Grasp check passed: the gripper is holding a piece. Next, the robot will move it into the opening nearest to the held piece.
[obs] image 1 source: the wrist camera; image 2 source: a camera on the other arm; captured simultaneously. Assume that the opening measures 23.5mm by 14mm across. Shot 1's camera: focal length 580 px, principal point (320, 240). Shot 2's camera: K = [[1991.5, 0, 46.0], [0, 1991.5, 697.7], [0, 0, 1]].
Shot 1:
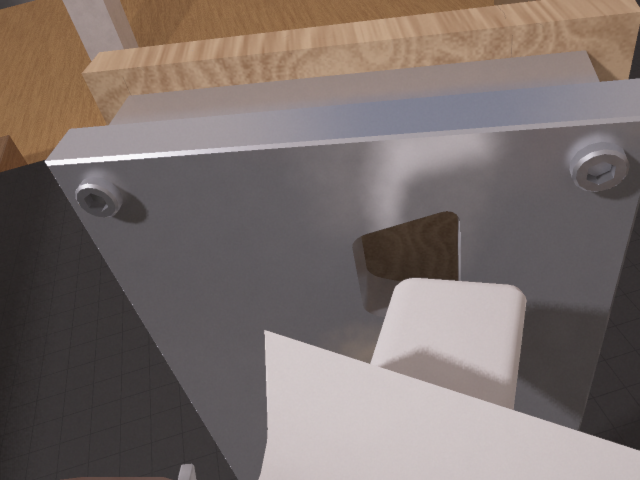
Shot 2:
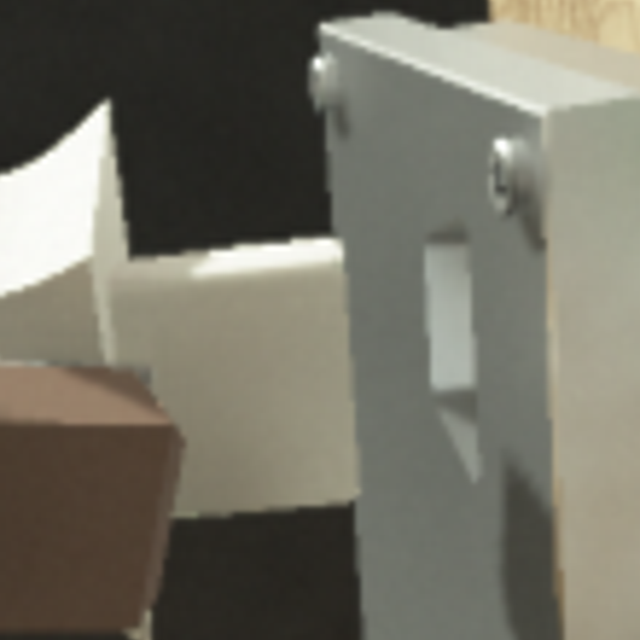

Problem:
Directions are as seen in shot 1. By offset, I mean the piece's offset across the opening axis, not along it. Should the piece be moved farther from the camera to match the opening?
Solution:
Yes
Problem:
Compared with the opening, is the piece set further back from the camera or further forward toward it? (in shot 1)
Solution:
Further forward
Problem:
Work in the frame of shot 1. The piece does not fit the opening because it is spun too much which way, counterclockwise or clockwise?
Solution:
clockwise
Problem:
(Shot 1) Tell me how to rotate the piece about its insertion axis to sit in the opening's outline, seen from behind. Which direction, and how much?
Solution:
Counterclockwise, 13.5 degrees
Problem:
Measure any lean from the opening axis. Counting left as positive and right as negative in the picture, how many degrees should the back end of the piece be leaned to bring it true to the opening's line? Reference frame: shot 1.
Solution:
-12.0°
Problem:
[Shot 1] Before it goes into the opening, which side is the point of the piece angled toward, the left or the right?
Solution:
It's angled toward the right.
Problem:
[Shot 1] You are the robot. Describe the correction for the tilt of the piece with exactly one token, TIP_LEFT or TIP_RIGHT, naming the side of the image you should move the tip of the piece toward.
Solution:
TIP_LEFT
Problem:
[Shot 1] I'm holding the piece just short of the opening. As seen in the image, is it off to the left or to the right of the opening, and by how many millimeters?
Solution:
To the right, 4.4 mm
